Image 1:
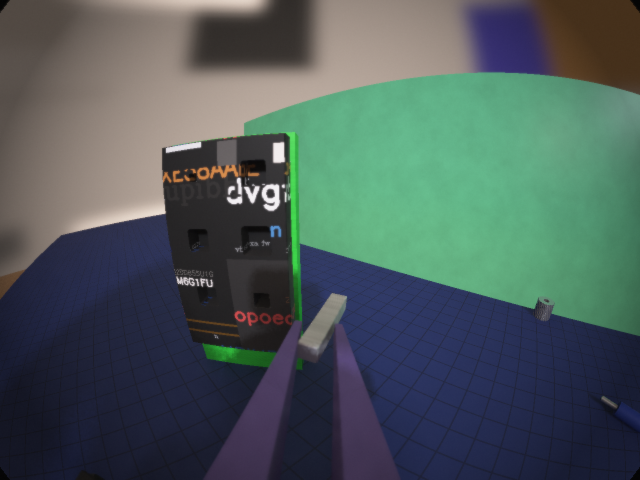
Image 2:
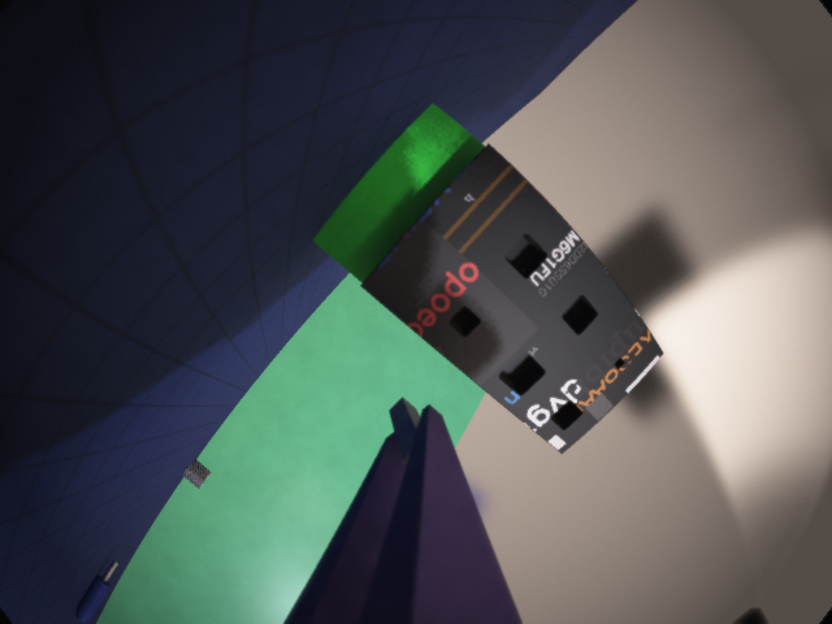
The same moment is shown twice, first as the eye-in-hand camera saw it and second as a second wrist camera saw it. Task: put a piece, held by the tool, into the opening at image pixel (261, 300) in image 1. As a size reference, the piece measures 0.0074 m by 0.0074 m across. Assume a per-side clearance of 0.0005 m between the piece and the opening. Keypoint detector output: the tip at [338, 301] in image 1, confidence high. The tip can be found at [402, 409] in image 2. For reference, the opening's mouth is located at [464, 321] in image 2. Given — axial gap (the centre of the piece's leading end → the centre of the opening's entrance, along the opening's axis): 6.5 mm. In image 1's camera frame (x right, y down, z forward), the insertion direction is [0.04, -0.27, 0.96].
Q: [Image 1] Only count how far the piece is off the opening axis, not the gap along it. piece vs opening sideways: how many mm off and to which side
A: 35.8 mm, right

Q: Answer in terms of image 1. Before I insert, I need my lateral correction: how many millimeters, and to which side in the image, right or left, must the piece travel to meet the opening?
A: 35.8 mm, left

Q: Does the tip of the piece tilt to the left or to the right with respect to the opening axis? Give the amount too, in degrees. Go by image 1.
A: Right, 17 degrees

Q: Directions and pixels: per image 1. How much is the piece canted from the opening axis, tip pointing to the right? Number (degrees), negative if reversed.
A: 17

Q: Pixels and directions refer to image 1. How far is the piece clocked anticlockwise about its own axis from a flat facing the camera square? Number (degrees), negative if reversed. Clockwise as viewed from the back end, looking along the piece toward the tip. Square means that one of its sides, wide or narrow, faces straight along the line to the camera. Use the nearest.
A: 20

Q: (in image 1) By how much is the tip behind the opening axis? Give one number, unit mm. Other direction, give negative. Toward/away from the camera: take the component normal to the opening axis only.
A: -13.7

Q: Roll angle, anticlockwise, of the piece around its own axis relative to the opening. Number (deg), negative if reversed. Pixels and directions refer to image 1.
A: -4
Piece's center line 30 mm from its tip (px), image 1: [315, 340]
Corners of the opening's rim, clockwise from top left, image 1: [252, 292], [269, 293], [270, 308], [254, 307]
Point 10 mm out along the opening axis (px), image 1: [256, 311]
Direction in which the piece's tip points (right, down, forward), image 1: [0.34, -0.25, 0.91]
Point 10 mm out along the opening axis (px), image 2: [468, 331]
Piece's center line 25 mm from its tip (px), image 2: [413, 438]
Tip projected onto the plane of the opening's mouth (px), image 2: [403, 400]
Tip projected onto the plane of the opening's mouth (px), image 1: [338, 294]

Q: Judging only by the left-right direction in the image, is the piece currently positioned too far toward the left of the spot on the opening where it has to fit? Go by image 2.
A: Yes

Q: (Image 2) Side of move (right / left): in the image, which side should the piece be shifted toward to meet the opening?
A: Right
